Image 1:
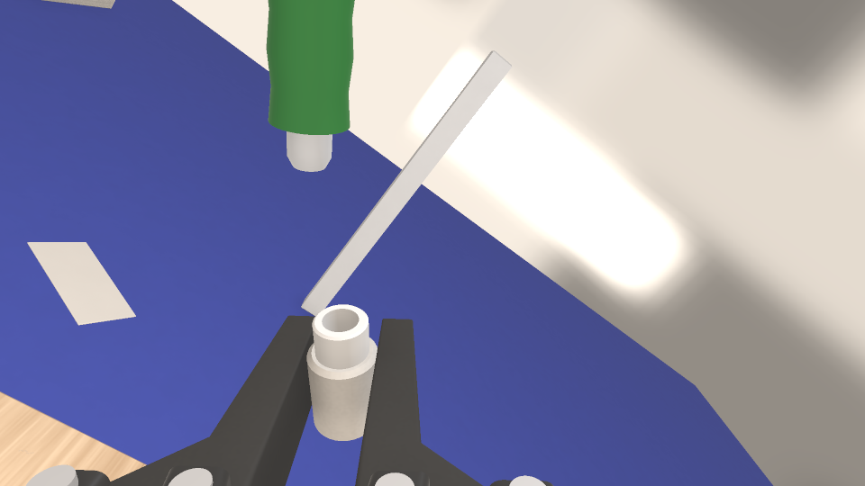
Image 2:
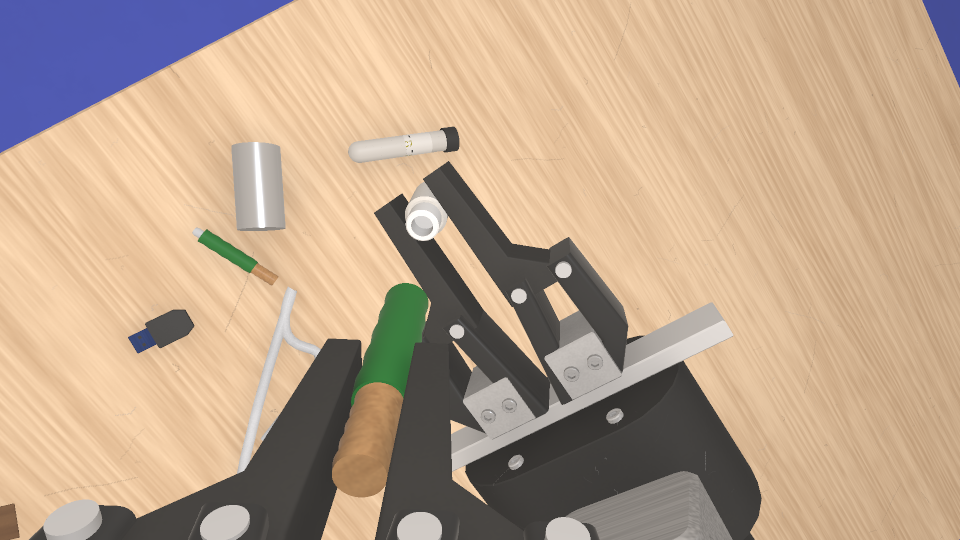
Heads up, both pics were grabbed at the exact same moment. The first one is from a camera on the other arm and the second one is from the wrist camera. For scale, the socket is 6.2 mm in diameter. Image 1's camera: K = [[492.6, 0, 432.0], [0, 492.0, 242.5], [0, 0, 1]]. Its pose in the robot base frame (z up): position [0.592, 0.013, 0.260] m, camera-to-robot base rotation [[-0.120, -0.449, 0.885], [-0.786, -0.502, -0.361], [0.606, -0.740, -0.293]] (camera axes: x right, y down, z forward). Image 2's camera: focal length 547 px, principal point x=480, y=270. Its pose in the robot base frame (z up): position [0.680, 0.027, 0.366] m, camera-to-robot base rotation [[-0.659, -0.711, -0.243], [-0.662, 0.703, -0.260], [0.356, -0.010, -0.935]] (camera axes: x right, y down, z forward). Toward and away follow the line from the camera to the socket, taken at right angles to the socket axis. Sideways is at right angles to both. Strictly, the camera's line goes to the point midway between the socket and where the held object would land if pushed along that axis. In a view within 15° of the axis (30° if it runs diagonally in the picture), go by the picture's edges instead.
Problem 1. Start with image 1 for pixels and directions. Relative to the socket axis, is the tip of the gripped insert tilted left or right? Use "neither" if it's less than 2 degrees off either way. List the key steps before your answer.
Tip at x=309, y=165
10 mm back along its center line: x=310, y=88
If it were straight, that would be at x=302, y=87
The difference has a component of 7.9 px right
At about 8.48 px/mm, that's 7.9 / 8.48 = 0.9 mm
Its tail end leans asin(0.9 / 10) = 5° that way, so its tip points left
=> left
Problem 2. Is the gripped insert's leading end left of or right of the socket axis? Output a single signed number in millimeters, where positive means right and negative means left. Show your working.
Tip at x=309, y=165, socket at x=340, y=320
Gap along the axis ≈ 29.7 mm
Pushed straight in, it lands at x=324, y=338
Its miss has a component of 17.4 px left
Scale that way ≈ 6.18 px/mm
Offset = 17.4 / 6.18 = 2.8 mm
=> -2.8
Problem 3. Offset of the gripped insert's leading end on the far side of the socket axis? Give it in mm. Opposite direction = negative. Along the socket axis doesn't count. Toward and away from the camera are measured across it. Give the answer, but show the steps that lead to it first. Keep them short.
Image 1: tip at x=309, y=165, socket at x=340, y=320
Image 2: tip at x=409, y=292, socket at x=422, y=226
Let g be the gap along the axis, d the offset away from image 1's camera, and s the offset to the right in image 1
s ≈ -2.8 mm
In image 1 it looks 20.4 mm out along the axis: 0.78 g + 0.63 d + 0.01 s = 20.4
In image 2 it looks 3.1 mm across the axis (right is positive): -0.94 d + 0.34 s = 3.1
Solving: g = 29.7 mm, d = -4.3 mm
=> -4.3
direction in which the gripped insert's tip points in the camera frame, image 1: [-0.13, 0.87, 0.48]
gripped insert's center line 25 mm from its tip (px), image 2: x=394, y=346
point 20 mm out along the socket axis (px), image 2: x=410, y=256
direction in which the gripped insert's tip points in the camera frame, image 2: [-0.01, -0.38, 0.92]
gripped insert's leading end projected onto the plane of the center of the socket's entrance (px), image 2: x=427, y=242
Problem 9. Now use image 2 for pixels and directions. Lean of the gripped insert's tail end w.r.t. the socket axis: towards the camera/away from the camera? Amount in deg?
5 degrees towards
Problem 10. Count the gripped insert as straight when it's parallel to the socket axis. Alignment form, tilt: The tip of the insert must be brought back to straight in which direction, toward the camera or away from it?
The tip must be brought back 5° toward the camera.
